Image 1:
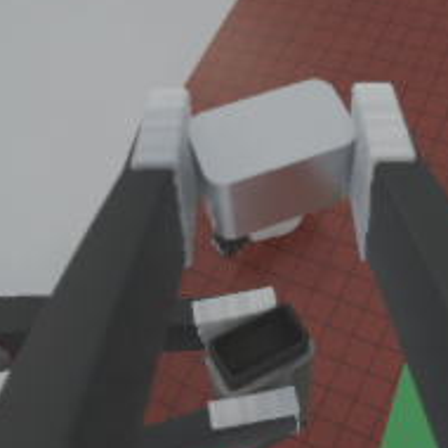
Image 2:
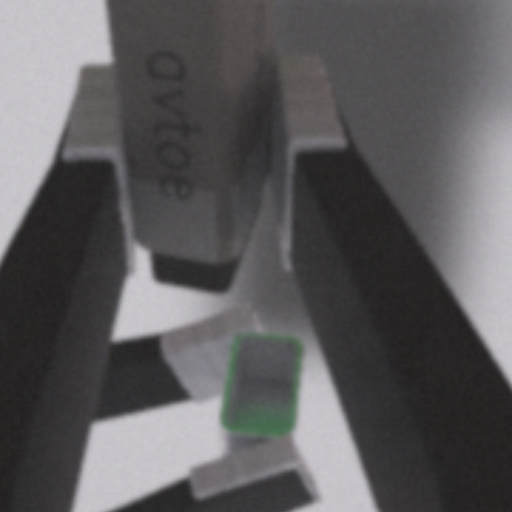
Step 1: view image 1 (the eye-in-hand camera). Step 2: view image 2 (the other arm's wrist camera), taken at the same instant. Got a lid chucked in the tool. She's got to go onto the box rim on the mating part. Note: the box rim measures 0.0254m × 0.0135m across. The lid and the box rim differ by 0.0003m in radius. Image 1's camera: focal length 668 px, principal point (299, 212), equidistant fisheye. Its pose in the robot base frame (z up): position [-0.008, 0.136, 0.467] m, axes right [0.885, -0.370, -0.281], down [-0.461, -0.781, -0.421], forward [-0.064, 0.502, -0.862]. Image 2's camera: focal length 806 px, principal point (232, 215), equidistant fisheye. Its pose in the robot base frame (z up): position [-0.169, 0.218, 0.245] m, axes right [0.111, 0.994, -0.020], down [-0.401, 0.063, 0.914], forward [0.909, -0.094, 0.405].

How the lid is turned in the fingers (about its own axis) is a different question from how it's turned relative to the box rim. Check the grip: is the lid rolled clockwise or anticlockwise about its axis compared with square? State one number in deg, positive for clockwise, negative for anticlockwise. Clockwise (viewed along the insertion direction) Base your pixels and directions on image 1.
-20
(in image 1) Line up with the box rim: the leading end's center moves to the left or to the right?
Left
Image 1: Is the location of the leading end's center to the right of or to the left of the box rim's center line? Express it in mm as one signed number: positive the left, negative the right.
-5.3
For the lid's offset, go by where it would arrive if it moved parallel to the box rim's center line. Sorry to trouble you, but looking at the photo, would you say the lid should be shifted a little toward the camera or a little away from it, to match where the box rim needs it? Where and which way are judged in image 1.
toward
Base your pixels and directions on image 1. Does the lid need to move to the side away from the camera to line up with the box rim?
No
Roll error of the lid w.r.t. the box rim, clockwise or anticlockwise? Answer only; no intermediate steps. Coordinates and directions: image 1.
Clockwise
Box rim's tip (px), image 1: (258, 340)
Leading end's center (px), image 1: (273, 187)
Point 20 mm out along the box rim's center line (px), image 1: (255, 309)
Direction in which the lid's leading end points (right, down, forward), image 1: [-0.01, 0.54, 0.84]
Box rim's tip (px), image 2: (209, 236)
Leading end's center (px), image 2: (262, 382)
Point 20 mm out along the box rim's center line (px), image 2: (213, 311)
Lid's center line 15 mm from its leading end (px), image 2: (262, 418)
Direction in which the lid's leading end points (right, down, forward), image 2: [-0.01, -0.74, -0.67]
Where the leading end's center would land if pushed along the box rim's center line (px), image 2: (266, 206)
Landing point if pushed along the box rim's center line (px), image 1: (276, 301)
